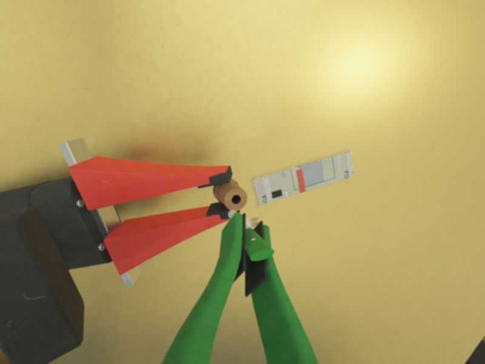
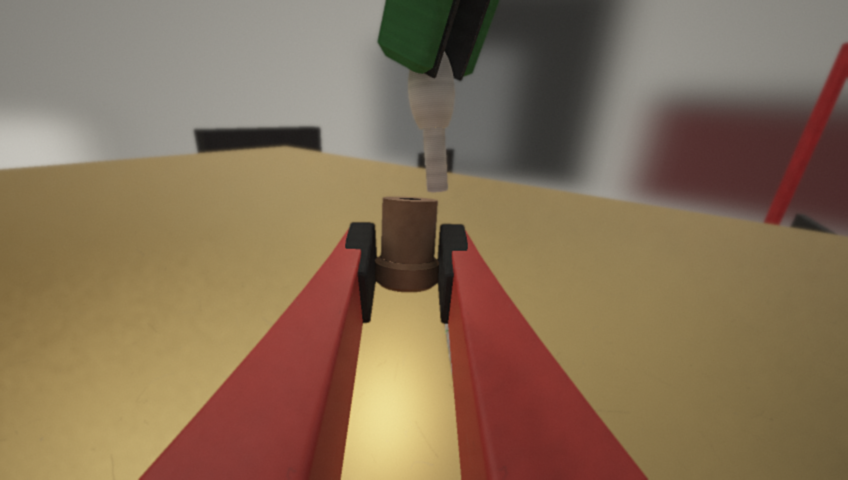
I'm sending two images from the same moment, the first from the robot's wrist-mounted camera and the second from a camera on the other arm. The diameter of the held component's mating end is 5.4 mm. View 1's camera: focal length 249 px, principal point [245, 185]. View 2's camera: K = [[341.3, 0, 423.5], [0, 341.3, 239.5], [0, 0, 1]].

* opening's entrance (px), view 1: [236, 199]
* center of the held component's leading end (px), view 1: [232, 213]
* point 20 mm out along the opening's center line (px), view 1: [248, 210]
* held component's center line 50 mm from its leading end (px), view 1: [256, 246]
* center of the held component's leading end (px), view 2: [437, 190]
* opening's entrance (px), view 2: [410, 198]
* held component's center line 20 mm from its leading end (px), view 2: [432, 107]
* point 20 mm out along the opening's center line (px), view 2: [413, 121]
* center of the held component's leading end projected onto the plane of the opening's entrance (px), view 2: [436, 201]
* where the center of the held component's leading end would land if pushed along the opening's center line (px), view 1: [230, 212]
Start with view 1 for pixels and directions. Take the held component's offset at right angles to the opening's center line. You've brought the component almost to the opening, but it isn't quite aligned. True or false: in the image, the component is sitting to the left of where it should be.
True
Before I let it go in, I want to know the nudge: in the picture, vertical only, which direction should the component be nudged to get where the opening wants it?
Up
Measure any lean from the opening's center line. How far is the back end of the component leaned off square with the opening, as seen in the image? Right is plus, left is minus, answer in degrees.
-7°
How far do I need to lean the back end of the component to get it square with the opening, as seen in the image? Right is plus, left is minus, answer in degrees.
7°
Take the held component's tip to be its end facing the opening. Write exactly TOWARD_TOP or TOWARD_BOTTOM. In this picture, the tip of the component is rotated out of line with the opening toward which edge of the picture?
TOWARD_BOTTOM
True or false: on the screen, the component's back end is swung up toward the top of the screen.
True
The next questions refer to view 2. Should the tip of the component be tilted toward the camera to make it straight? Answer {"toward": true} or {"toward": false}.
{"toward": true}
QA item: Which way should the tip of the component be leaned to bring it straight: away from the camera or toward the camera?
The tip should be leaned 6° toward the camera.
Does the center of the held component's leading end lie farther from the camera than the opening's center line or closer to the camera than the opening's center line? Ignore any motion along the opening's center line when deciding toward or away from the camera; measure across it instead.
closer
